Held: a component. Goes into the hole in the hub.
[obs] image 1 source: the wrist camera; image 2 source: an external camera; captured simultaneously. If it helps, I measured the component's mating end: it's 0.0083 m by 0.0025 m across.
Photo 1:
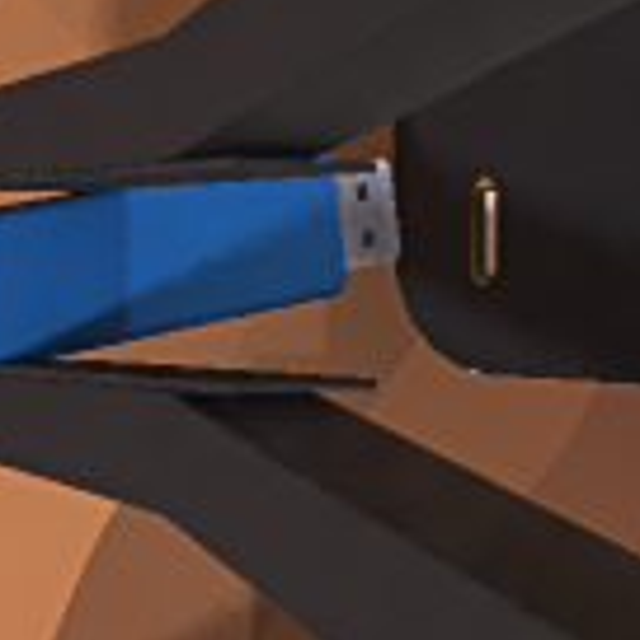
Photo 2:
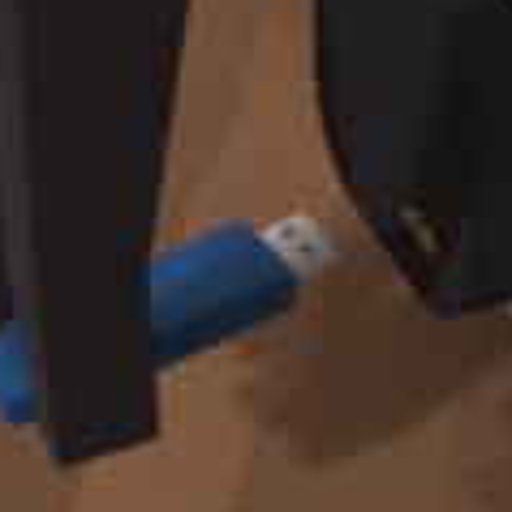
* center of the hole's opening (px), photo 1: x=483, y=232
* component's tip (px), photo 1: x=386, y=209
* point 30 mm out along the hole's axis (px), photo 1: x=187, y=228
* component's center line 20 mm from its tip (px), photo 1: x=181, y=250
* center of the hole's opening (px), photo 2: x=418, y=226
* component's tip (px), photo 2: x=322, y=237
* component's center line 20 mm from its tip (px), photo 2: x=168, y=308
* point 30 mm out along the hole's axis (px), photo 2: x=170, y=299
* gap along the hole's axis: 11.1 mm
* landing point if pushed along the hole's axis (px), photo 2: x=411, y=211
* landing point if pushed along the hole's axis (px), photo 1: x=491, y=211
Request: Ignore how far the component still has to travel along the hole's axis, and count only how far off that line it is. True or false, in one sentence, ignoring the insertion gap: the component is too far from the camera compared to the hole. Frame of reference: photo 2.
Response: True, it is too far from the camera.
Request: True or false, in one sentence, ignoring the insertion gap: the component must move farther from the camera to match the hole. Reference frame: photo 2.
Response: False, it must not move farther from the camera.
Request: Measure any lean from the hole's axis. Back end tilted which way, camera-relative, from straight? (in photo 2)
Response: Toward the camera.
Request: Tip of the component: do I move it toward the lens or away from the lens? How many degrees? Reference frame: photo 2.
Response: Toward the lens, 6°
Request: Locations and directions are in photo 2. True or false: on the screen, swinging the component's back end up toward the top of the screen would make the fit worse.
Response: False
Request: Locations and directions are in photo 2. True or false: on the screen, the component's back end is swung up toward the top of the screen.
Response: False
